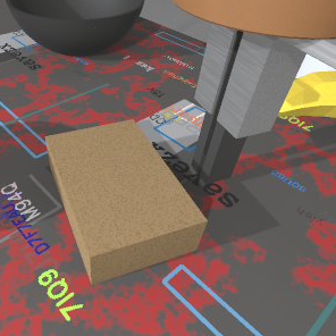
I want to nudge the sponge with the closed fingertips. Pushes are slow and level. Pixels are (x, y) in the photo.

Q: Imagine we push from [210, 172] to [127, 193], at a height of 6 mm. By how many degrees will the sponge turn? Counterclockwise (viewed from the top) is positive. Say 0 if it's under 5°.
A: 0
